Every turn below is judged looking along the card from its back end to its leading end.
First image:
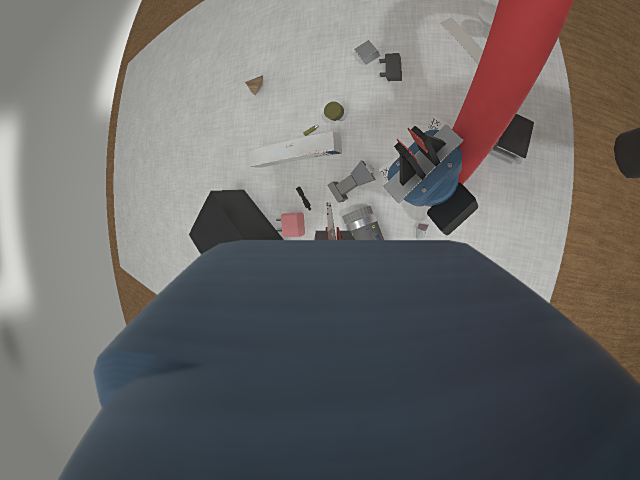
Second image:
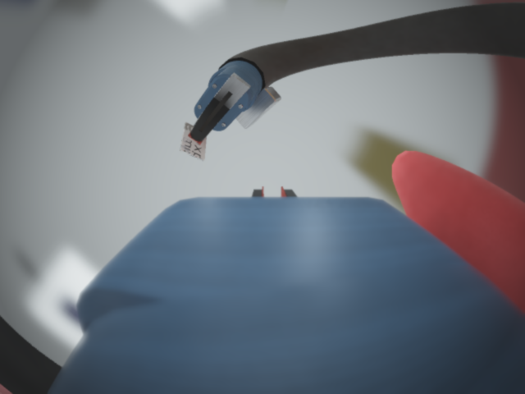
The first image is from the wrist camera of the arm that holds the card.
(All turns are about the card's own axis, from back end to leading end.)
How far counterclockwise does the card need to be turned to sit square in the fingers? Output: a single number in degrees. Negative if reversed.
-8.8
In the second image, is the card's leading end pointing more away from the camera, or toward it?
Toward
